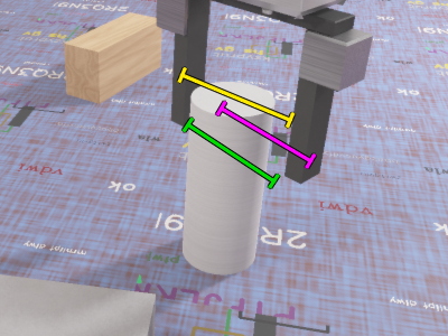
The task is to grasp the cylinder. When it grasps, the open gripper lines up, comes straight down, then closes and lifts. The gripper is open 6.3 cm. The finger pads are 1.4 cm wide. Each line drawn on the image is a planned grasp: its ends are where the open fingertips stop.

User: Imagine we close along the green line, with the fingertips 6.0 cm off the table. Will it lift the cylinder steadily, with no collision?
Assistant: Yes.
